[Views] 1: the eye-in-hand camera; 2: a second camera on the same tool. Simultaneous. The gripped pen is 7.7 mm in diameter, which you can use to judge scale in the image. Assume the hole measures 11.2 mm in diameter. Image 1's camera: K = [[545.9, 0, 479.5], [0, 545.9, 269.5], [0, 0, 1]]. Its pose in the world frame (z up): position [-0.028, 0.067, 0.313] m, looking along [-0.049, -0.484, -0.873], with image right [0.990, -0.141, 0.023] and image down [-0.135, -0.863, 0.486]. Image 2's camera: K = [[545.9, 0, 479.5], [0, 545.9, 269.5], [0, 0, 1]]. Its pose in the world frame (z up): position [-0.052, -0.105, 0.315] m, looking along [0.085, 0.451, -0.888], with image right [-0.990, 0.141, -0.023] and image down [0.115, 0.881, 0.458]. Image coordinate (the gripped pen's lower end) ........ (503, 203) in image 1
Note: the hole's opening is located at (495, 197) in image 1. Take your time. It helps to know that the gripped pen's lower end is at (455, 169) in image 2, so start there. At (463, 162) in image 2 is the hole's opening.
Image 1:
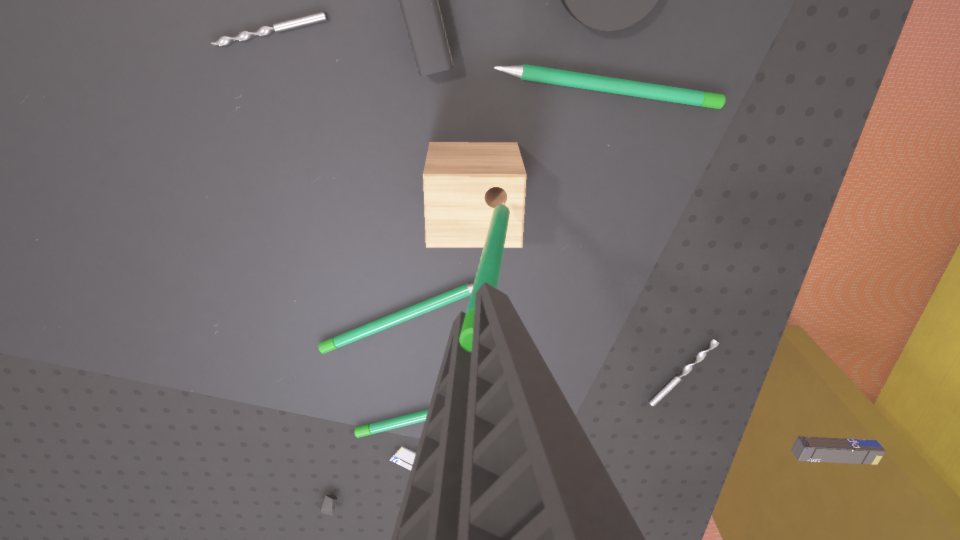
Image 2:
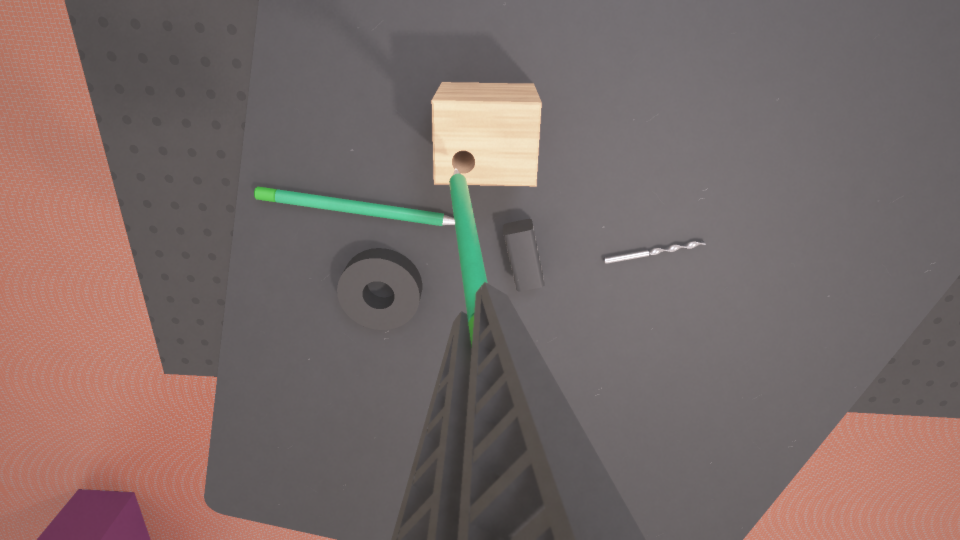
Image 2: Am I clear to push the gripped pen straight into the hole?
Not yet. Swing the gripped pen's rear end 8 degrees left and 4 degrees towards the camera, pivoting on its leading end. Move the gripped pen 0.0029 m right and 0.0013 m towards the camera. Then guide it straight in.
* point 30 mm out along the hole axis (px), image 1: (499, 222)
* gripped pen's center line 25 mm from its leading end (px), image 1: (499, 220)
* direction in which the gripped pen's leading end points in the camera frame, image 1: [0.10, -0.40, 0.91]
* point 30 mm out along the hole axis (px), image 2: (460, 181)
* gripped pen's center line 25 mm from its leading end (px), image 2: (459, 191)
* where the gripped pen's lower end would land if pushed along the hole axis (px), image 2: (457, 163)
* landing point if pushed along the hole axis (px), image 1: (502, 196)
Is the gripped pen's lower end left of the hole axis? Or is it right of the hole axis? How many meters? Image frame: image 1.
0.0032 m right
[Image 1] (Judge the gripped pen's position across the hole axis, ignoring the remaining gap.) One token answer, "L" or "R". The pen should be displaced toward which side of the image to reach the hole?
L
